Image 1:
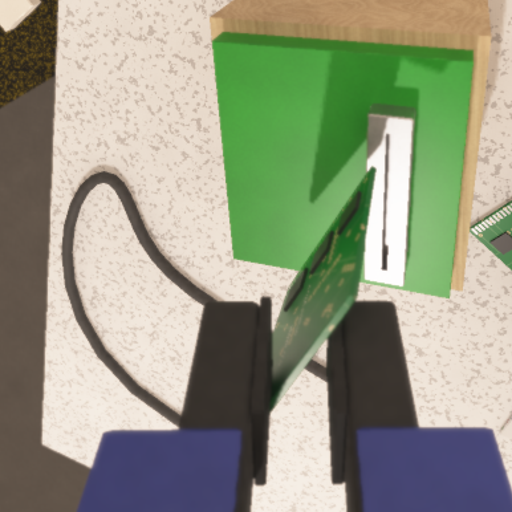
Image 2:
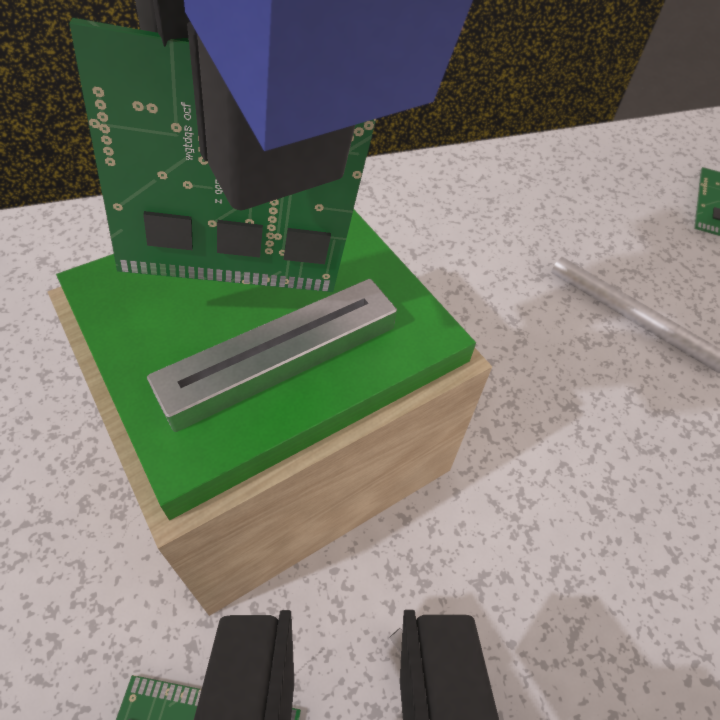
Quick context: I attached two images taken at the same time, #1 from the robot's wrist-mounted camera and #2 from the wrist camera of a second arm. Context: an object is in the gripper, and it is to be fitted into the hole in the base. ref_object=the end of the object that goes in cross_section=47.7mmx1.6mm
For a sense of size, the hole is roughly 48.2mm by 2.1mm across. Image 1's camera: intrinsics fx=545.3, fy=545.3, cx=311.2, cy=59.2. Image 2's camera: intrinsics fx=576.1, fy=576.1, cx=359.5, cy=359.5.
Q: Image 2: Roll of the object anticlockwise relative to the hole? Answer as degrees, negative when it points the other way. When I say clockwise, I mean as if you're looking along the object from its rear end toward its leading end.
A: -29
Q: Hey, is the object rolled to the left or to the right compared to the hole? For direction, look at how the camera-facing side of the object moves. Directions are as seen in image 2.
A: left
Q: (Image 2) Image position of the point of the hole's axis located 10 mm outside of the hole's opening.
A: [275, 312]
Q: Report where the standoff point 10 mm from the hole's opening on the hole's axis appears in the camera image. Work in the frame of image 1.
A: [381, 228]
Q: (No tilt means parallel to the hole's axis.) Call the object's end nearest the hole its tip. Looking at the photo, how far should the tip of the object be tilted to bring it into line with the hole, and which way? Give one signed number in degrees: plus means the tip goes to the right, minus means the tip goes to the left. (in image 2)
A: 9°
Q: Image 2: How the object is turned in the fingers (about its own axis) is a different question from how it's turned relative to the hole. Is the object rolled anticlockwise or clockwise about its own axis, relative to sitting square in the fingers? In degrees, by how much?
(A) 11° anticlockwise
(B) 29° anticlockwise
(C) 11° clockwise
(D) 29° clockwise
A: D
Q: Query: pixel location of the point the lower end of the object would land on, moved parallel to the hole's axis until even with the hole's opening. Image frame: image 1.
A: [337, 210]
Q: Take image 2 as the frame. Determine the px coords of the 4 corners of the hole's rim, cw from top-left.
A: [177, 381], [364, 298], [368, 303], [180, 388]
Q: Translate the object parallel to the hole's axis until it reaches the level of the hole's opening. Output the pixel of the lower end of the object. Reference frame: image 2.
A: [234, 305]
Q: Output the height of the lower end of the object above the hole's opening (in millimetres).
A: 9 mm
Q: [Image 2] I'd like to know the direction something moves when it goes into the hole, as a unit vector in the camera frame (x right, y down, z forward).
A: [-0.05, 0.58, 0.81]
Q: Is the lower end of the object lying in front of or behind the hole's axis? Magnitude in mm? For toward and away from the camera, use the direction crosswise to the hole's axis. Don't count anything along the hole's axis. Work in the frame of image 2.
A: behind, 12 mm
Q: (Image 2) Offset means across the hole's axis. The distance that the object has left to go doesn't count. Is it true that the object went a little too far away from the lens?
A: Yes
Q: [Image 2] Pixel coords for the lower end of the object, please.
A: [229, 280]
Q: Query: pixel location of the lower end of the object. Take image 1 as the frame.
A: [330, 229]
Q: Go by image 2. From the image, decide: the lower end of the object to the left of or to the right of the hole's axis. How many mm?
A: left, 9 mm
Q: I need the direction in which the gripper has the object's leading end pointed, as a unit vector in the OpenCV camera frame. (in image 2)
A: [-0.20, 0.57, 0.79]
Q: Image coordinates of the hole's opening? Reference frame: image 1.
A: [386, 206]
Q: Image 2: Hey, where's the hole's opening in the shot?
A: [278, 340]
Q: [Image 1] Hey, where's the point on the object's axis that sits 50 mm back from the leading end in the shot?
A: [293, 369]
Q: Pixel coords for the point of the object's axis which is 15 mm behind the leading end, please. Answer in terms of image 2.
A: [230, 230]
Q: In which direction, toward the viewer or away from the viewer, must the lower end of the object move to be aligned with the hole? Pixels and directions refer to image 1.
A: toward
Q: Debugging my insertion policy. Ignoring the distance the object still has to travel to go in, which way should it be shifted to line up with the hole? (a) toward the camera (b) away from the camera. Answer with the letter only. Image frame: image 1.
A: a
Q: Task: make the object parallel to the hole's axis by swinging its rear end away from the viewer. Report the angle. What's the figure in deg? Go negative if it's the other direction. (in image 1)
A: 9
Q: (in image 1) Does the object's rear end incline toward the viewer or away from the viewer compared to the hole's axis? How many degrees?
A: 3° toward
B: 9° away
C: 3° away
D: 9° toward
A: D
